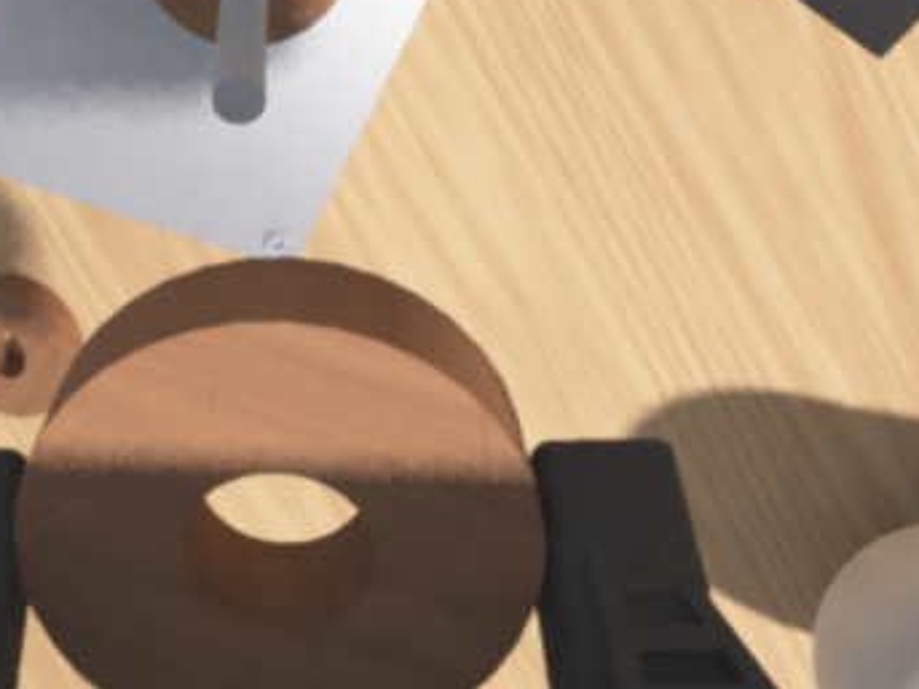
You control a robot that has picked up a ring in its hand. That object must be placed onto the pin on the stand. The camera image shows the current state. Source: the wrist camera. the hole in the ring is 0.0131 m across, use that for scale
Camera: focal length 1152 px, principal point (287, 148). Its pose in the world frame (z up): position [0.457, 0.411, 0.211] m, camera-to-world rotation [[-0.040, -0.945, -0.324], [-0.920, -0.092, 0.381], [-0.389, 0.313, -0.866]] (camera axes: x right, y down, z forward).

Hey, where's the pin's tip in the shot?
(238, 100)
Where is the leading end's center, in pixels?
(283, 469)
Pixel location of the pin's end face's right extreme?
(266, 101)
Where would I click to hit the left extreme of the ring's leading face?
(48, 458)
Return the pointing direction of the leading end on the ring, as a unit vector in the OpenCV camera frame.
[0.05, -0.35, 0.94]
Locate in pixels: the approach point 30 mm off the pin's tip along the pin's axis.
(232, 240)
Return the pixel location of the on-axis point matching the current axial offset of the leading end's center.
(220, 493)
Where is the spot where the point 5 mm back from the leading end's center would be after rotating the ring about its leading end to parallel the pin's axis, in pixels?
(284, 522)
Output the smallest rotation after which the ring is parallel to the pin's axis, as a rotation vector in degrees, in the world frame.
[3, -9, -3]
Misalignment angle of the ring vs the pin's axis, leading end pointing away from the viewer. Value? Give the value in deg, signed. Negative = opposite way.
9
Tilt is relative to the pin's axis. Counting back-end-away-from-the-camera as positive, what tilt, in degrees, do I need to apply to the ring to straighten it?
9 degrees
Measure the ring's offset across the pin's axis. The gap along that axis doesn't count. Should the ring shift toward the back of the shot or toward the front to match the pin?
Toward the back
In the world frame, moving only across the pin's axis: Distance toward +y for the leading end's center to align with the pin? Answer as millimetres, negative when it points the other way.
4.6
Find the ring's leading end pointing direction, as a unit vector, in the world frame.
[0.03, 0.34, -0.94]
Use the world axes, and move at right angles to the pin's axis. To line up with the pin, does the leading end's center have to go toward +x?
No
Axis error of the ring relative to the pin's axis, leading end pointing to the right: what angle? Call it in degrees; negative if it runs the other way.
4
